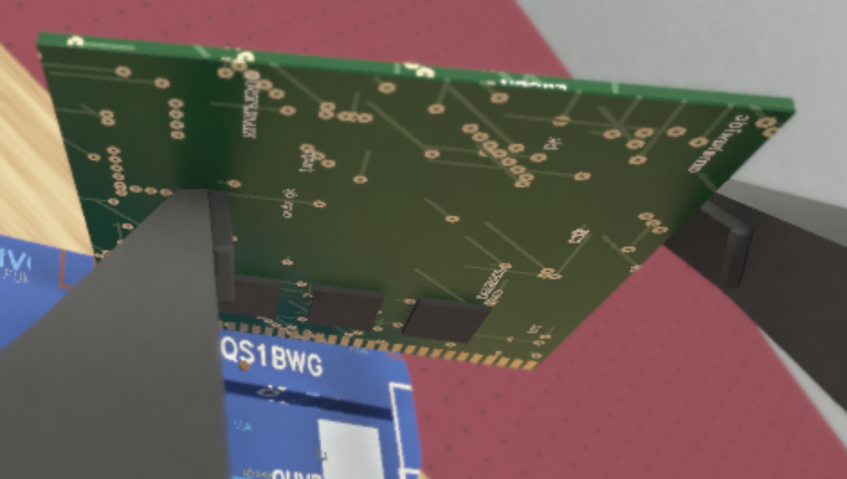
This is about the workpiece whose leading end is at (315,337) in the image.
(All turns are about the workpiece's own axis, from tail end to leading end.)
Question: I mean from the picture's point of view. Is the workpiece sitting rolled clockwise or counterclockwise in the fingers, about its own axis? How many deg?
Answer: Clockwise, 10°
